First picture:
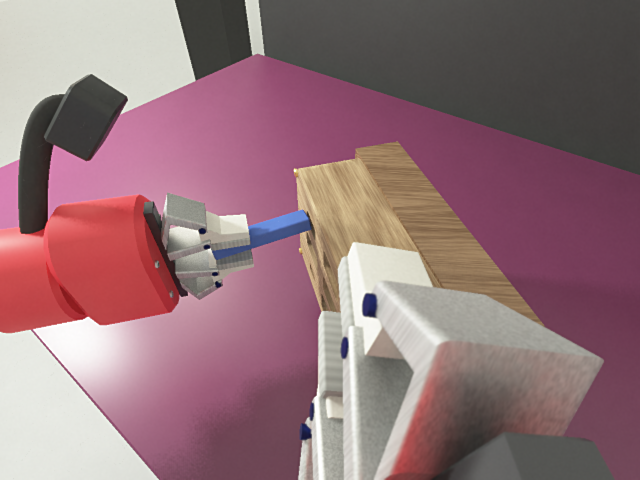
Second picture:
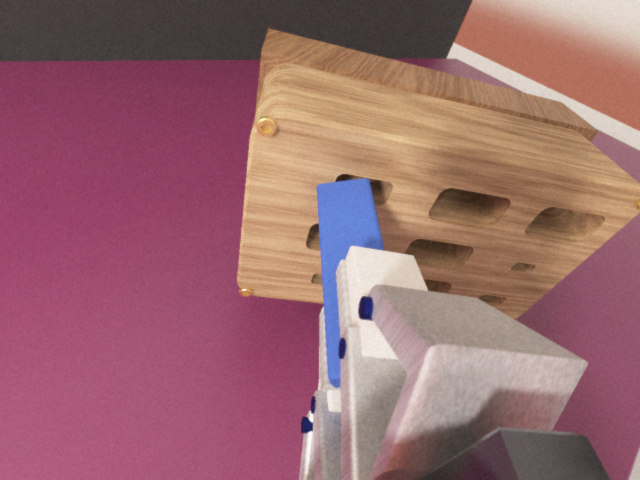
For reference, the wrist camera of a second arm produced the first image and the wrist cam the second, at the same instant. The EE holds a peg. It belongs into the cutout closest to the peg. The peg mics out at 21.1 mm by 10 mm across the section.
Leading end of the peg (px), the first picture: [307, 219]
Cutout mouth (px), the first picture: [311, 225]
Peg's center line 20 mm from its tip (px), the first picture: [282, 226]
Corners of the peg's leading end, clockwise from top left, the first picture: [303, 209], [309, 219], [311, 228], [305, 218]
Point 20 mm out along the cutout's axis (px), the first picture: [285, 231]
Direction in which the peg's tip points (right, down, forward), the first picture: [0.94, -0.31, 0.14]
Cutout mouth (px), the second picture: [362, 190]
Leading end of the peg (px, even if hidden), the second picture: [343, 188]
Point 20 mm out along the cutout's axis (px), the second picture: [368, 223]
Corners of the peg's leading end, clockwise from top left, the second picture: [318, 184], [367, 178], [367, 193], [320, 198]
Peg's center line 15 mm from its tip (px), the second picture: [347, 216]
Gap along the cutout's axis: 0.7 mm
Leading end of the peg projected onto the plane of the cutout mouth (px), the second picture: [343, 187]
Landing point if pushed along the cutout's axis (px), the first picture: [308, 218]

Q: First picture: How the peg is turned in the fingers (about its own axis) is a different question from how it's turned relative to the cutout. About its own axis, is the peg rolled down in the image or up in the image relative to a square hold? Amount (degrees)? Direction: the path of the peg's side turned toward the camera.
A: 20.2° up

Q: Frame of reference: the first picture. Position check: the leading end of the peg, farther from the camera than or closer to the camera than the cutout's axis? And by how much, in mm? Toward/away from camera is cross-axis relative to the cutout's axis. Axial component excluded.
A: 5.7 mm farther

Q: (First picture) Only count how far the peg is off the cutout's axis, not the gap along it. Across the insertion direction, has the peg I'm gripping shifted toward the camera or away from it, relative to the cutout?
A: It has shifted away from the camera.

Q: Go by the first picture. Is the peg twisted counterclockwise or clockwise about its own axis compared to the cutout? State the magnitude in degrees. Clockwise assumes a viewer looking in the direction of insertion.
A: 19.9° counterclockwise

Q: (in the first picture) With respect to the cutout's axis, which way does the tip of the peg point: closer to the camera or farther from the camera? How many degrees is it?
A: 2.3° closer

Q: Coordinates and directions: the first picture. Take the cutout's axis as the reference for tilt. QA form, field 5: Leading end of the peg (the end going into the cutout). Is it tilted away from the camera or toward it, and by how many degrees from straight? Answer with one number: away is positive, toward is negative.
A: -2.3°

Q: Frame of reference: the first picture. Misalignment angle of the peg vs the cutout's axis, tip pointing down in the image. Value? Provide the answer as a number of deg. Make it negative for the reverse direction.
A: -6.0

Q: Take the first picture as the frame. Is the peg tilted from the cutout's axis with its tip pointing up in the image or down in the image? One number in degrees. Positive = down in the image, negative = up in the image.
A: -6.0
